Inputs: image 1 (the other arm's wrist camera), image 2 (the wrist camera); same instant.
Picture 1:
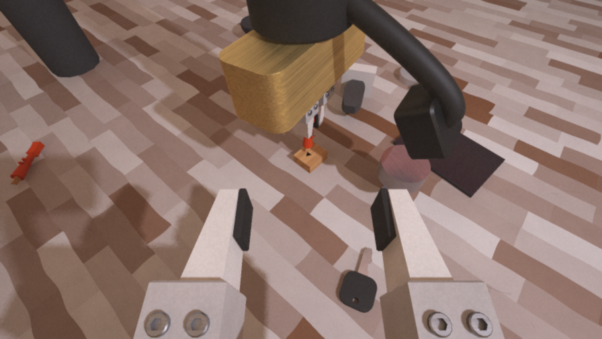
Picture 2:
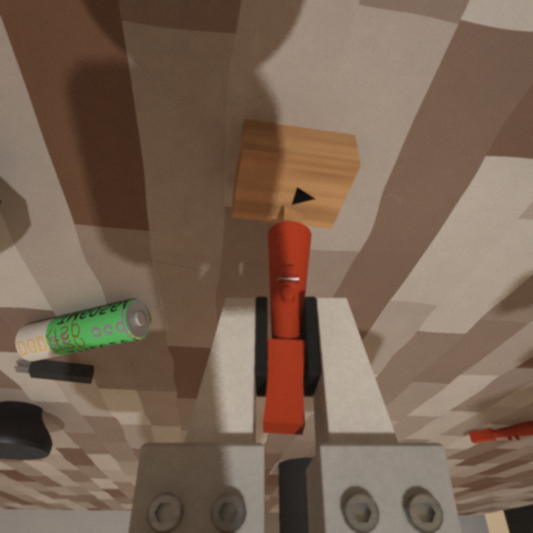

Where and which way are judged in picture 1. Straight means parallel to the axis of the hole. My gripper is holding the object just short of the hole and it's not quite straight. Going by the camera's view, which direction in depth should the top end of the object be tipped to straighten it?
Toward the camera
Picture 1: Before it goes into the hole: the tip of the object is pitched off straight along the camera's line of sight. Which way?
Toward the lens
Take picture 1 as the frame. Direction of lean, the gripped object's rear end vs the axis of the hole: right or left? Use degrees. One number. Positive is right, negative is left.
2
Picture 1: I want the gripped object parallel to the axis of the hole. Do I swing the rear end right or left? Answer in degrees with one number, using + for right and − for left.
-2
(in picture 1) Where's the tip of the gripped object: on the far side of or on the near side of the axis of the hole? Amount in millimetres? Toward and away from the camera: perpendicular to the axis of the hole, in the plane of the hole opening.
far side, 3.6 mm
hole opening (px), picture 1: [308, 154]
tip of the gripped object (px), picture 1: [307, 149]
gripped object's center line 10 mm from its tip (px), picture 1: [307, 142]
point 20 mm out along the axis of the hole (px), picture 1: [308, 139]
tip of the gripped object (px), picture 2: [290, 213]
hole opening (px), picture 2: [301, 197]
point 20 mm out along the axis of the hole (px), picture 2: [306, 268]
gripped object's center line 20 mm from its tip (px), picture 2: [287, 285]
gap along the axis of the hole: 2.3 mm
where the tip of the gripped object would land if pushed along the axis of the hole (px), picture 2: [289, 205]
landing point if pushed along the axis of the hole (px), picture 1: [307, 151]
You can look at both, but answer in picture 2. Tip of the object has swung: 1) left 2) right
2
